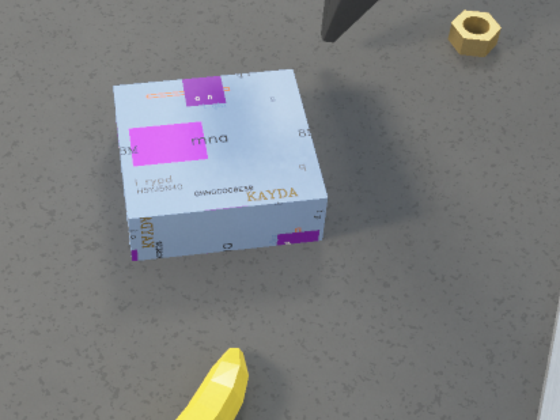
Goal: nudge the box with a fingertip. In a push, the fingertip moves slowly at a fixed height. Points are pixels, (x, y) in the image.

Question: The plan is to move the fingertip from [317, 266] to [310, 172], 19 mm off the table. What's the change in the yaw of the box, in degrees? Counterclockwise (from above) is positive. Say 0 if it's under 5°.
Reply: 28
